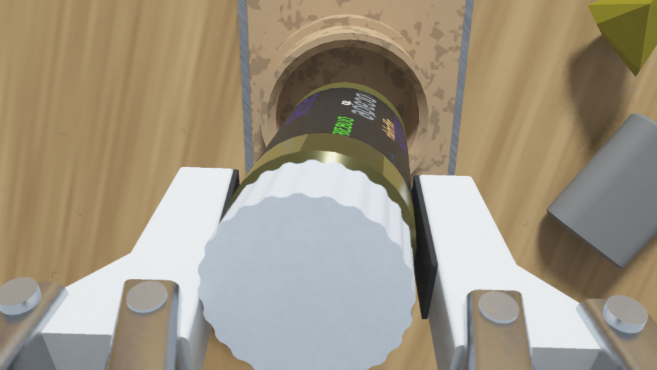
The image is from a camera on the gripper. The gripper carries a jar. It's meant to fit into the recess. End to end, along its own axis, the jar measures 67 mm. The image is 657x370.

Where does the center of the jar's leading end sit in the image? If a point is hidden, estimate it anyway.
(345, 141)
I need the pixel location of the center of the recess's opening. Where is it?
(347, 122)
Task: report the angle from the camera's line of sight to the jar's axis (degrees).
17
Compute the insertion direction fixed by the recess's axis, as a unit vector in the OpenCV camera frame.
[0.00, -0.38, 0.92]
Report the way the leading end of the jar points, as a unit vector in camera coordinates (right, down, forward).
[0.10, -0.35, 0.93]
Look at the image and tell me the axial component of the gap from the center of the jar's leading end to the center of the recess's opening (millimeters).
8
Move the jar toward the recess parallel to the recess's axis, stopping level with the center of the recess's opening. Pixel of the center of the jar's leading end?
(344, 130)
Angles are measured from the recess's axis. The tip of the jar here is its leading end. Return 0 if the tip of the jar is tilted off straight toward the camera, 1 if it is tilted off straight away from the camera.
1
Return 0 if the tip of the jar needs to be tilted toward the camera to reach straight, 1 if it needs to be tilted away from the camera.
0
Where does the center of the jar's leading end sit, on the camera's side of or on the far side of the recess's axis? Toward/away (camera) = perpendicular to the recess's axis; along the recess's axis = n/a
far side
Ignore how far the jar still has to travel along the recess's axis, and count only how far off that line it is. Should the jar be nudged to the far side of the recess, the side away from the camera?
No
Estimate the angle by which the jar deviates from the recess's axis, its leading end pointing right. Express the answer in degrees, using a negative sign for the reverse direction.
6
